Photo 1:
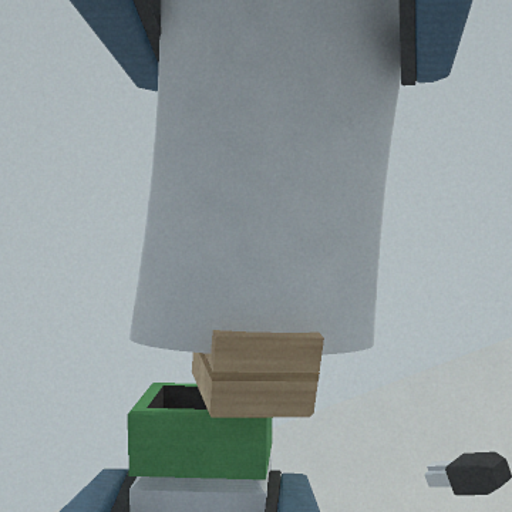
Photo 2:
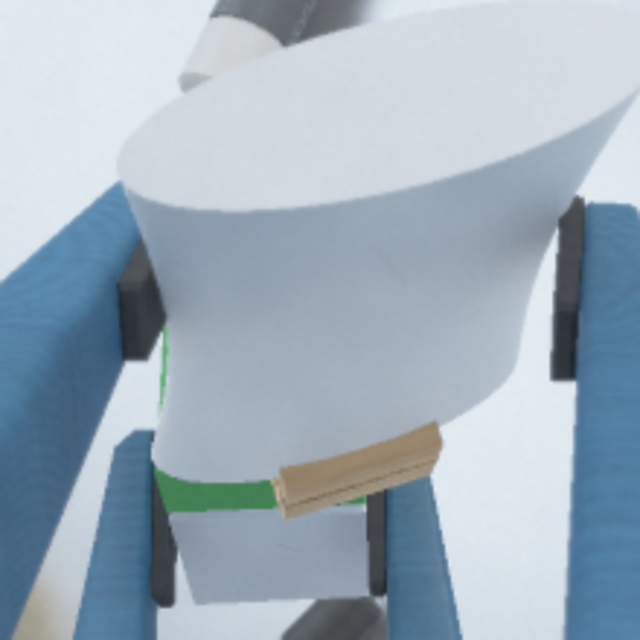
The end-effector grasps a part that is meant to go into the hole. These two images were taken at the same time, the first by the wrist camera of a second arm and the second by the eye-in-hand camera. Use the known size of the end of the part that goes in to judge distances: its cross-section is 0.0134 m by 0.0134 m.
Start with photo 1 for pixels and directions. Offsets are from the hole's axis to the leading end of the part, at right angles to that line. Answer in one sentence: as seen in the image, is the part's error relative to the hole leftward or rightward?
Its error is rightward.
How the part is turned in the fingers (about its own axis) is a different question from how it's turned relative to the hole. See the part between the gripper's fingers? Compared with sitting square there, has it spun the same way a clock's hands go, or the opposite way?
It has spun the opposite way to a clock's hands, by 23°.
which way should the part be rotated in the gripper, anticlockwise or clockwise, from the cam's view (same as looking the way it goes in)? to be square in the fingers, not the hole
clockwise
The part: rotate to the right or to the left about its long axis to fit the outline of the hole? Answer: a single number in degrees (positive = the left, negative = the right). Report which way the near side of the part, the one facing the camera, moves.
17
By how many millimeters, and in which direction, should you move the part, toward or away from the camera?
6.7 mm away from the camera
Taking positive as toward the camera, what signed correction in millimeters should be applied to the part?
-6.7 mm
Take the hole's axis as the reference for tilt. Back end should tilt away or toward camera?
away
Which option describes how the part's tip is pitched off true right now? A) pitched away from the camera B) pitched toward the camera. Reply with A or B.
A
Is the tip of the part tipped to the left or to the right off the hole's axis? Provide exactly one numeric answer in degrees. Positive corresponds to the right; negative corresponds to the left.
-5
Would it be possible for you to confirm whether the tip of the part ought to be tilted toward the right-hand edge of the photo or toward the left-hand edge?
It ought to be tilted toward the right-hand edge.
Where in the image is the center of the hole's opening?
(205, 397)
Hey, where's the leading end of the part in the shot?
(250, 396)
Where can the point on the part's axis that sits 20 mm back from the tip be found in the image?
(265, 245)
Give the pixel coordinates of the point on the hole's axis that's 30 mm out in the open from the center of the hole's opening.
(204, 170)
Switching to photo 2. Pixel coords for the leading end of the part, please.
(335, 427)
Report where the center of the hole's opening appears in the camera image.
(261, 376)
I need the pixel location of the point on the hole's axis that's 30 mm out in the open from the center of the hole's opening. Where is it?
(231, 199)
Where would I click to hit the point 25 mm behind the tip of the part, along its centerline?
(353, 338)
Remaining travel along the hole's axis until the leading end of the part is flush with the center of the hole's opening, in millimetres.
1.7 mm
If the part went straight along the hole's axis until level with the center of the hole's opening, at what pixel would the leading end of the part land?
(335, 436)
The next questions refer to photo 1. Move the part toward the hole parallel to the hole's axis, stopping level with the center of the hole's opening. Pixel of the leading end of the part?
(250, 409)
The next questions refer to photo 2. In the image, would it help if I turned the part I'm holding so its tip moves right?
Yes
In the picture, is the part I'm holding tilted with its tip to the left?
Yes
